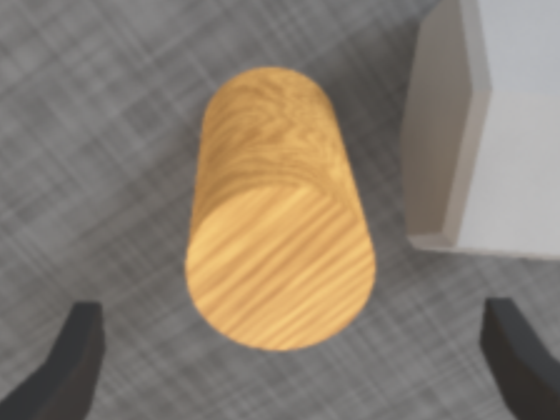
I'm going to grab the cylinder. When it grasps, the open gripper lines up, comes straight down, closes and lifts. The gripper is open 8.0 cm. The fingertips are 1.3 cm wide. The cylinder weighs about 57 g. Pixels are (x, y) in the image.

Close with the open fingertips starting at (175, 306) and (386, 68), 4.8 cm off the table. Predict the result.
It's held firmly, and lifts cleanly.
